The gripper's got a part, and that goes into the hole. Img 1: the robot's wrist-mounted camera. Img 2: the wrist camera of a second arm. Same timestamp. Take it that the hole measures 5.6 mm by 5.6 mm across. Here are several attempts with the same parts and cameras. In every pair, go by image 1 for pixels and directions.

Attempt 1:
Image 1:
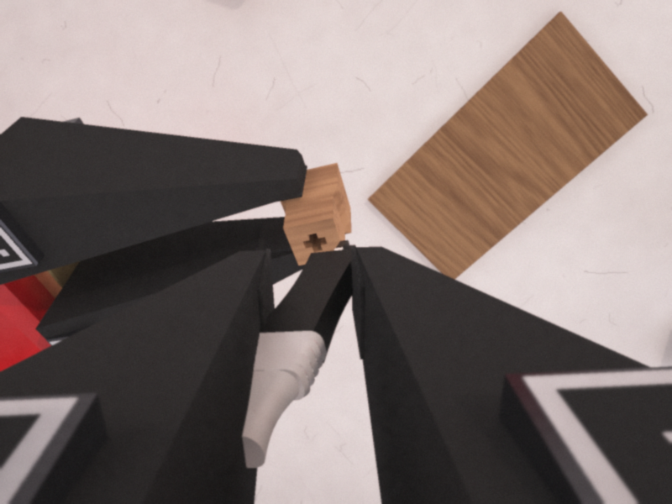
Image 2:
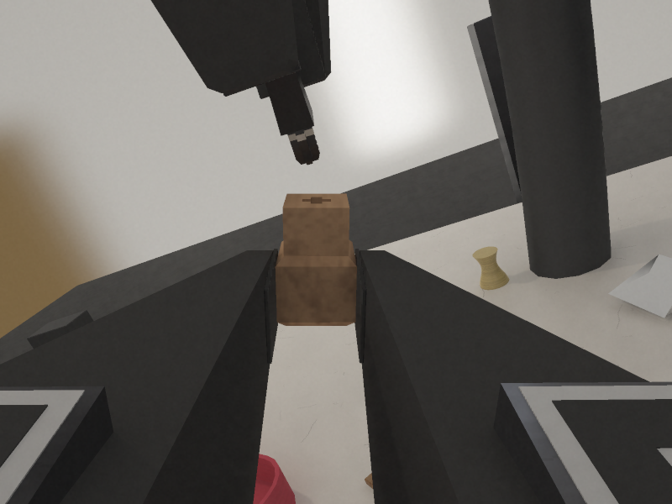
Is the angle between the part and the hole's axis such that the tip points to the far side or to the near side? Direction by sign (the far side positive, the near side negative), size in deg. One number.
+13
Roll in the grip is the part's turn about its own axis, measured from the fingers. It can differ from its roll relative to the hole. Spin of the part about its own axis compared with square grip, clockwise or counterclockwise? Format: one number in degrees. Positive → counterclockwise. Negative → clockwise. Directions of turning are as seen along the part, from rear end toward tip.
+13
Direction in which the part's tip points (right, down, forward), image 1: [0.27, -0.44, 0.86]

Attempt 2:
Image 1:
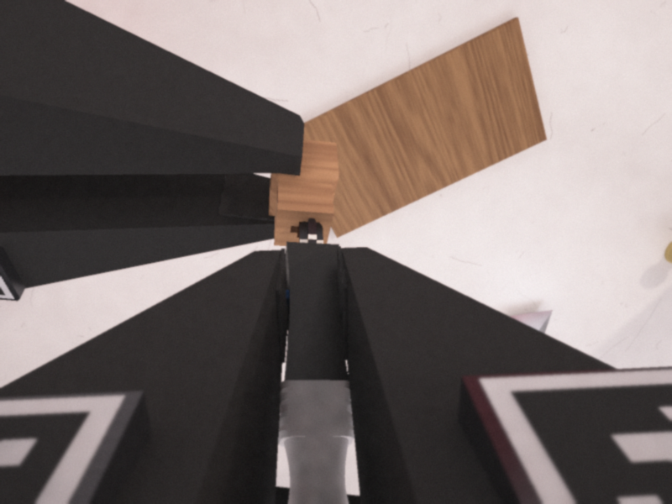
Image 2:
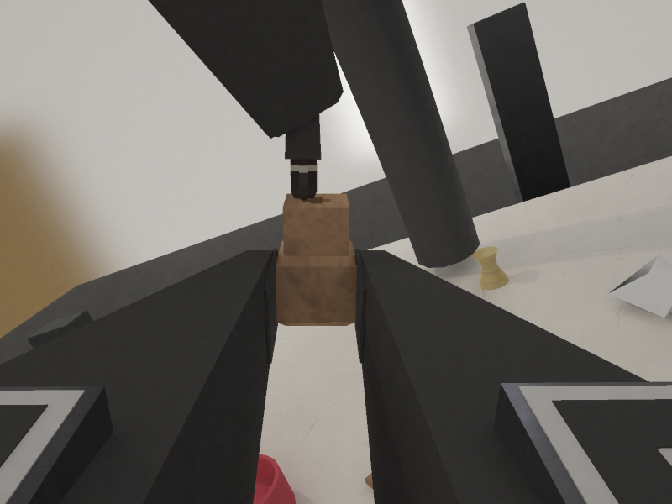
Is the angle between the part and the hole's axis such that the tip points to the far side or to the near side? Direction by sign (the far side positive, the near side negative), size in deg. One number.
0
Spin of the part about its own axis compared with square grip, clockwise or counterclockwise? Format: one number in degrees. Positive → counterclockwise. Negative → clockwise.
-7
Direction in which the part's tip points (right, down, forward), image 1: [-0.06, -0.78, 0.62]

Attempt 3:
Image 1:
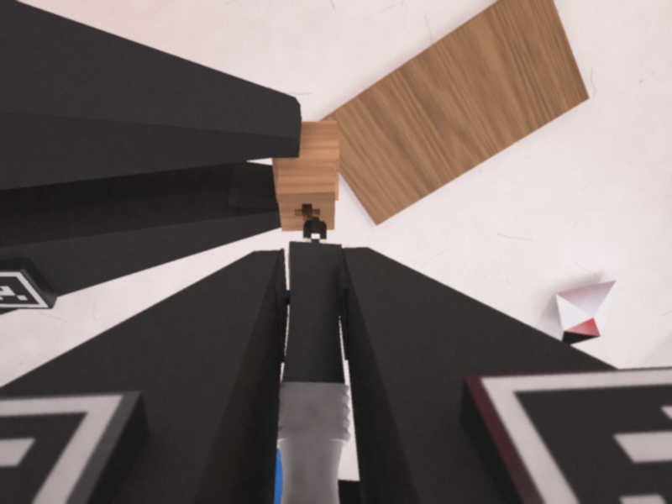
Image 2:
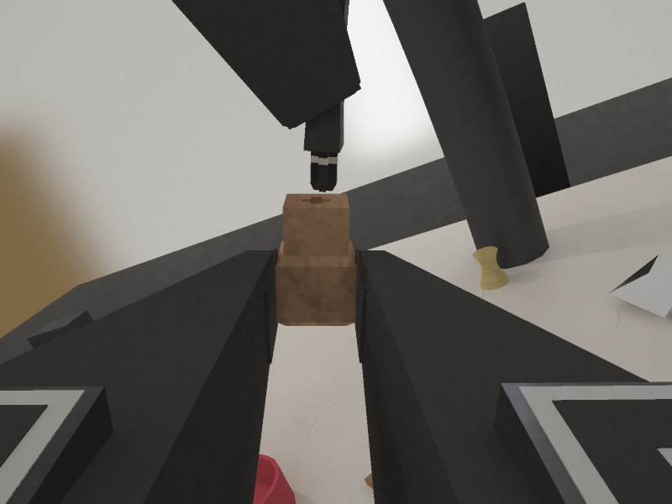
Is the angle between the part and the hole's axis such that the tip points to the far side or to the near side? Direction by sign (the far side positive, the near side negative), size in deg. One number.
-2
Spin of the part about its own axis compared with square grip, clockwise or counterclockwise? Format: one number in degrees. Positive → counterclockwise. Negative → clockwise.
-6
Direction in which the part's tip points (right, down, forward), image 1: [-0.02, -0.80, 0.60]

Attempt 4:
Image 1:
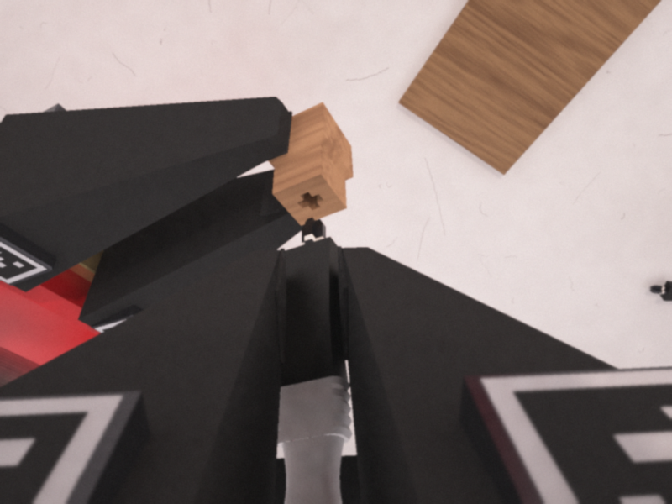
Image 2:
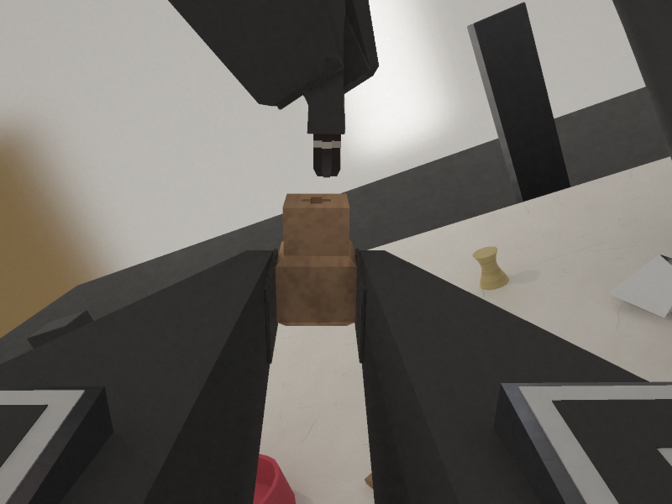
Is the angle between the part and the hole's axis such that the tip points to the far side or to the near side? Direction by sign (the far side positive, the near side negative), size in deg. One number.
0
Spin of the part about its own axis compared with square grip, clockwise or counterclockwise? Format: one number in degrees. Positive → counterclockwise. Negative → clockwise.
+25
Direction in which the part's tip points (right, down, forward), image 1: [-0.03, -0.79, 0.61]

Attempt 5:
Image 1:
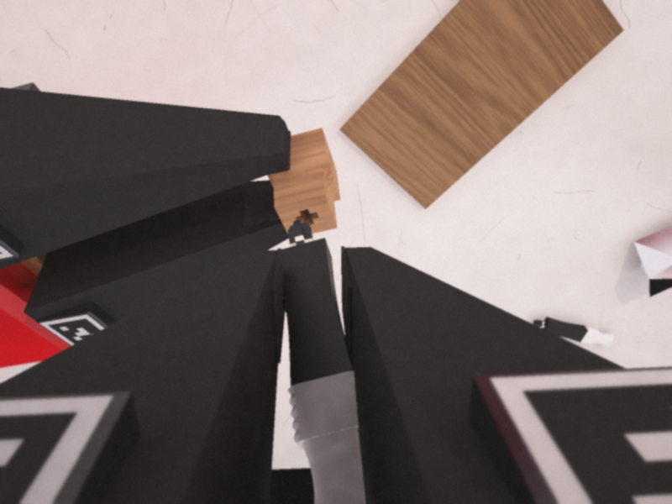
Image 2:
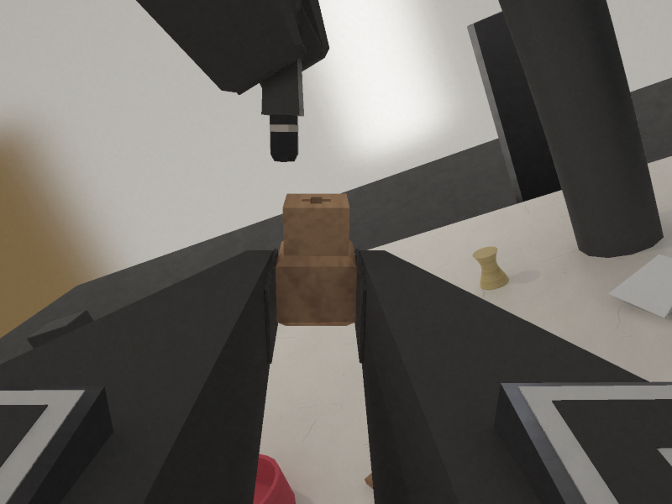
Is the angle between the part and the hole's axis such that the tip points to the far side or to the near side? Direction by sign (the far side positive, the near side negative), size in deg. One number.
+1
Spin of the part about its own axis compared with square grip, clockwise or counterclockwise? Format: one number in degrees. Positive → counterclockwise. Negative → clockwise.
+12
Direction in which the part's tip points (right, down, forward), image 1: [-0.17, -0.76, 0.63]

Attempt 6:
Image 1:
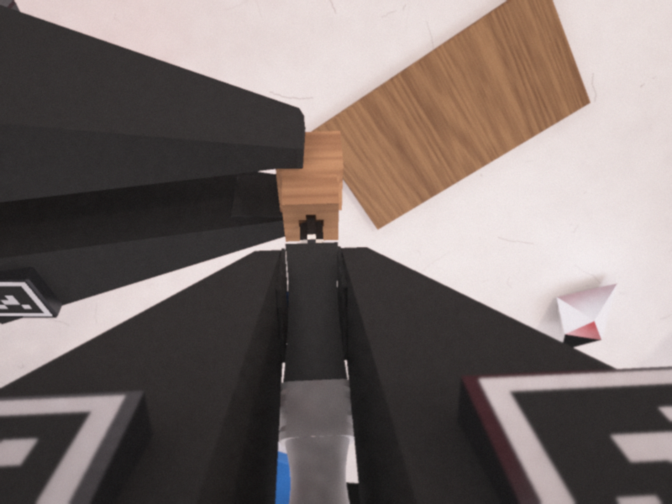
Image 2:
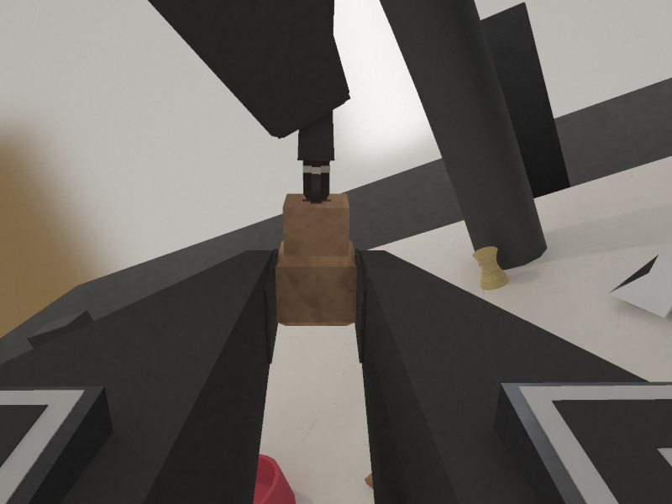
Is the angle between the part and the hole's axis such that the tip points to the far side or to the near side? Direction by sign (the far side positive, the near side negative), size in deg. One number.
0
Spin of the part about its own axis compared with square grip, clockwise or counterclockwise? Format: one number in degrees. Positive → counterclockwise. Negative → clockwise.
0
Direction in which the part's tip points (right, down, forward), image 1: [-0.06, -0.78, 0.62]
